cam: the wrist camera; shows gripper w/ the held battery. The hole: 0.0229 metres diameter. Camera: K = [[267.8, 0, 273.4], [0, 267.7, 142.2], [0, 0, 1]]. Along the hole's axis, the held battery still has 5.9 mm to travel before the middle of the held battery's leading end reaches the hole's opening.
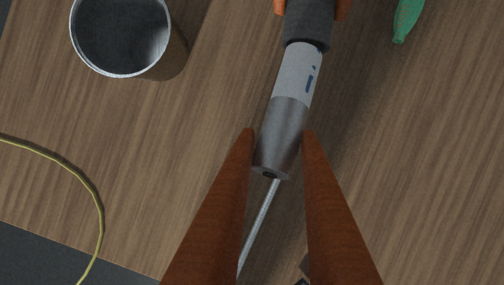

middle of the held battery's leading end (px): (303, 54)
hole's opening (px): (305, 47)
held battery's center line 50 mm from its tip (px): (280, 135)
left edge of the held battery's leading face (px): (285, 50)
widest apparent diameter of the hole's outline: 40 px
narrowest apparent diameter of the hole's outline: 14 px
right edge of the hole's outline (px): (325, 48)
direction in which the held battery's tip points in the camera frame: [0.27, -0.92, 0.30]
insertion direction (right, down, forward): [0.11, -0.99, -0.01]
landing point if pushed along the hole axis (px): (305, 44)
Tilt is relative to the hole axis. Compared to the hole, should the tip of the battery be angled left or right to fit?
Left.
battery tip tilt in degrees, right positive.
8
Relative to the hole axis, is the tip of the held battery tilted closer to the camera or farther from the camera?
farther
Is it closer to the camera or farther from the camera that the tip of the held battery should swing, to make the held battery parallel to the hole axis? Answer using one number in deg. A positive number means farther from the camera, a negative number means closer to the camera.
-19
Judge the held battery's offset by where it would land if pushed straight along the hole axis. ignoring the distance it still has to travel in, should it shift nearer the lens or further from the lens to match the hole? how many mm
further from the lens, 4.9 mm
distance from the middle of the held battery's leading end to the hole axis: 4.9 mm
